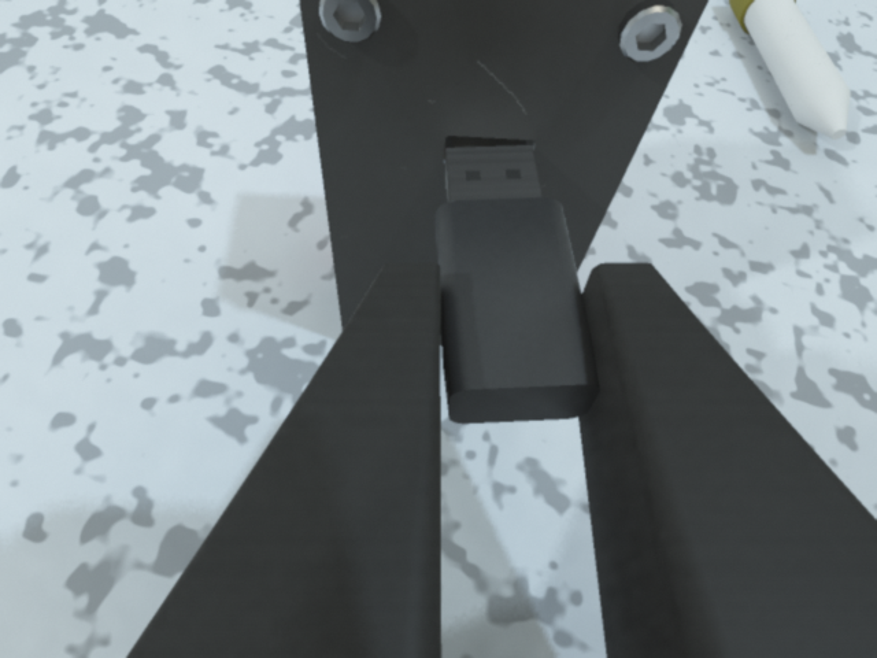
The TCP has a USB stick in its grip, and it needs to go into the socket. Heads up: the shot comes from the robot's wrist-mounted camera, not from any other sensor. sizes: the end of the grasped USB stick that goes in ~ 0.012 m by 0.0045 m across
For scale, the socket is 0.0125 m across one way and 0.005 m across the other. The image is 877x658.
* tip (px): (487, 158)
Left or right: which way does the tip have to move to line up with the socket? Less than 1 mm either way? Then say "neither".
neither
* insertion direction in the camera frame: [-0.02, -0.86, 0.52]
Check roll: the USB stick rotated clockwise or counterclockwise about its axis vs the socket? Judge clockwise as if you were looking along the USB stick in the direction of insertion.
counterclockwise
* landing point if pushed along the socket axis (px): (487, 156)
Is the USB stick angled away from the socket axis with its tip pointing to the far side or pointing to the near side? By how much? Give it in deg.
0°
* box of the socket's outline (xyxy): [442, 135, 536, 168]
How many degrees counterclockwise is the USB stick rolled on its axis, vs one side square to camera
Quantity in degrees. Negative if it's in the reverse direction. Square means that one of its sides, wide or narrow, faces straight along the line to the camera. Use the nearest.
-10
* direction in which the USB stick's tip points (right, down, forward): [-0.05, -0.85, 0.52]
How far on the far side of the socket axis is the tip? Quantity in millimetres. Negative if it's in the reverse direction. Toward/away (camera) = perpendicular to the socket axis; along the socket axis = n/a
1
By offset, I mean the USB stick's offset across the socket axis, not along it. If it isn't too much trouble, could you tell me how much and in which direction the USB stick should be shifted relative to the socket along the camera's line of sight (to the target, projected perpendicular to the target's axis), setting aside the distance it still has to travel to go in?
1 mm toward the camera
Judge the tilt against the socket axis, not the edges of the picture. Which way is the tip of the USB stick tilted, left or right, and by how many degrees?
Left, 2 degrees
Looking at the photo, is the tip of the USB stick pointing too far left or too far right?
It's pointing too far left.
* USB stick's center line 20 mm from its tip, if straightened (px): (497, 272)
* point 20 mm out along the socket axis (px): (499, 266)
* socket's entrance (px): (488, 152)
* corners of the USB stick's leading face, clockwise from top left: (445, 146), (532, 143), (528, 169), (444, 171)
